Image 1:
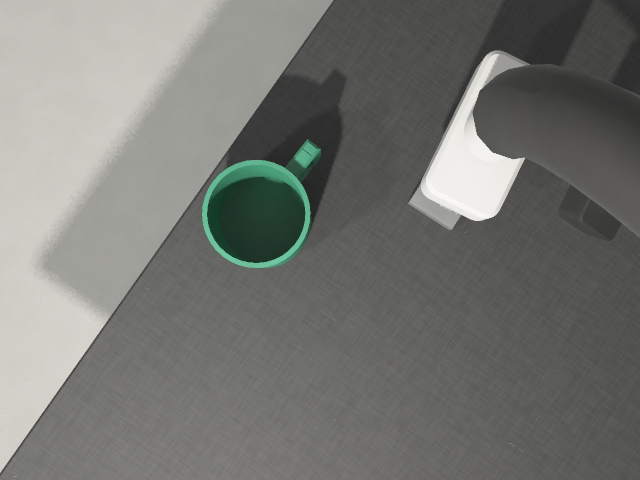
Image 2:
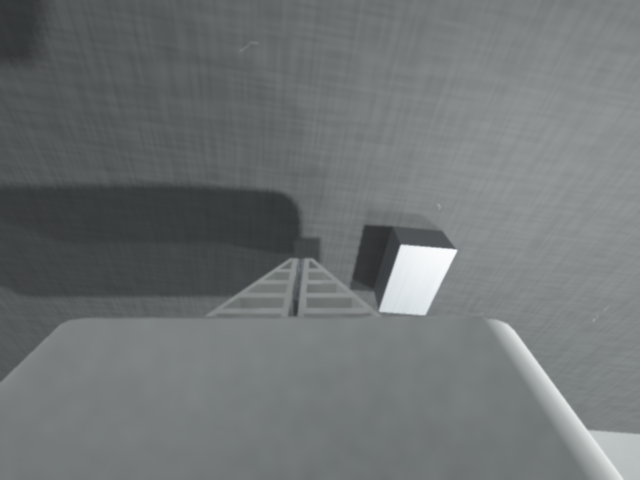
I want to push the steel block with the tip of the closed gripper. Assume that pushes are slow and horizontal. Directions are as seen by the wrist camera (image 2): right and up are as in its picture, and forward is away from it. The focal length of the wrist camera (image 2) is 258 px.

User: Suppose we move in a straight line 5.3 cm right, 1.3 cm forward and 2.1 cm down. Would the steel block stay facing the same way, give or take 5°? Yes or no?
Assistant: No
